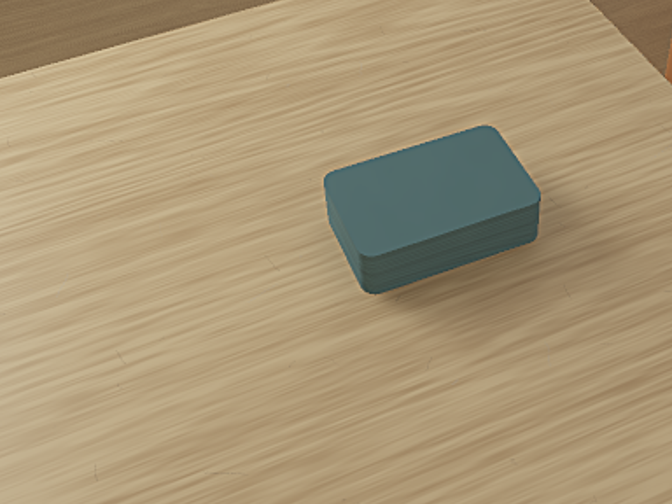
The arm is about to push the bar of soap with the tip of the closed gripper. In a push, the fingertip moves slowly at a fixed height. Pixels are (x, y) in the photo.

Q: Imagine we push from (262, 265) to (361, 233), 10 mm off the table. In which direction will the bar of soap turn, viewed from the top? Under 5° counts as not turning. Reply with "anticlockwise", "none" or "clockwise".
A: none
